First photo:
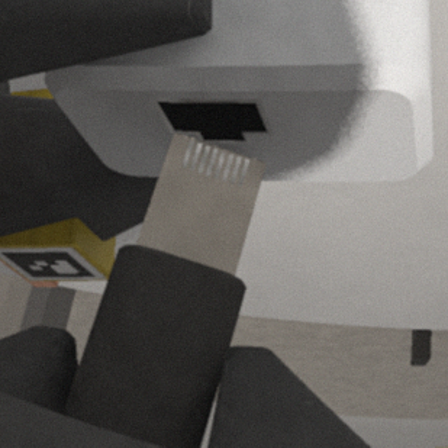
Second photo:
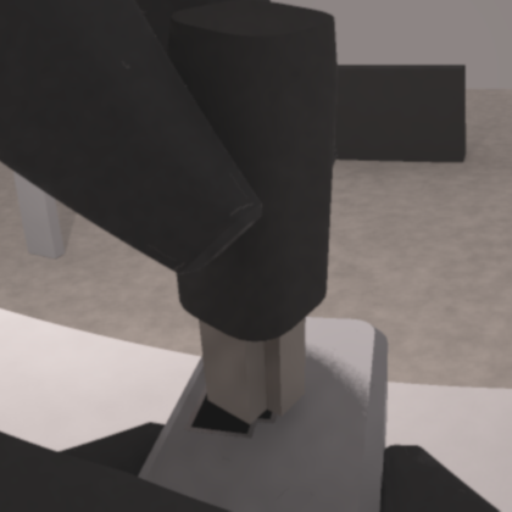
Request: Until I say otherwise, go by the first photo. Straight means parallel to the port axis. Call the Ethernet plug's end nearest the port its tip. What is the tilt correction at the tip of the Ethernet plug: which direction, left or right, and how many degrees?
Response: Left, 7°
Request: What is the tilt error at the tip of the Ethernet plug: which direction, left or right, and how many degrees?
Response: Right, 7°
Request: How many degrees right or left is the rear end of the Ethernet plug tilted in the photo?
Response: 7° left.
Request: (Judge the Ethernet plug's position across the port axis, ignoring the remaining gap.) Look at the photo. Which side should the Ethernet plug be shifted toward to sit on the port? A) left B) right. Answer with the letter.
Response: A
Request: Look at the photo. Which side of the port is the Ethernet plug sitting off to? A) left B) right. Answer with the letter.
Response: B
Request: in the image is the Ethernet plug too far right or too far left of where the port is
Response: too far right
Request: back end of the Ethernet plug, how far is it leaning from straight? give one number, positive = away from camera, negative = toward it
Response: +7°
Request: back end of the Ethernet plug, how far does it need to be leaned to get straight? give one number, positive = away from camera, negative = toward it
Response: -7°
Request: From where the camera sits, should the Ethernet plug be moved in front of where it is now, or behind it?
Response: in front
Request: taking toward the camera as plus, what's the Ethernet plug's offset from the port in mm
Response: -3.7 mm
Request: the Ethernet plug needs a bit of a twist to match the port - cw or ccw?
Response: ccw
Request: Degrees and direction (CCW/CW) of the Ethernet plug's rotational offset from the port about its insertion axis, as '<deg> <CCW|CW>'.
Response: 26 CW
